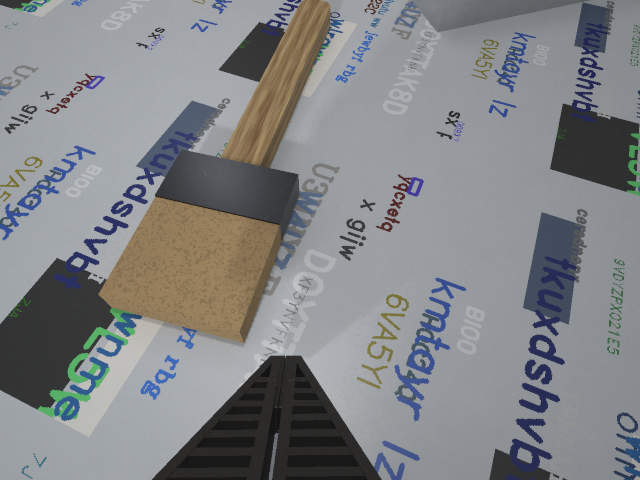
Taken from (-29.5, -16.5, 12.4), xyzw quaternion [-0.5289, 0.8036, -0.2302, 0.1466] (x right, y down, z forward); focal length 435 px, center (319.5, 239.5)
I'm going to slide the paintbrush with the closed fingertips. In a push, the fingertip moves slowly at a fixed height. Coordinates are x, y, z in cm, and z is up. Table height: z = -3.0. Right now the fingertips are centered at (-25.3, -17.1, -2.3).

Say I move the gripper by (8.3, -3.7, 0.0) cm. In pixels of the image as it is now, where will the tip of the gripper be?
(296, 162)

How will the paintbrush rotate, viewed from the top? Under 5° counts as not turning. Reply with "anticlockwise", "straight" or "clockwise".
straight

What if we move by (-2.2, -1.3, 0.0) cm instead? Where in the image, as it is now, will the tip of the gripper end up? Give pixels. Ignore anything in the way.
(348, 412)

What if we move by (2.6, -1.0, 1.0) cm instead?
(284, 279)
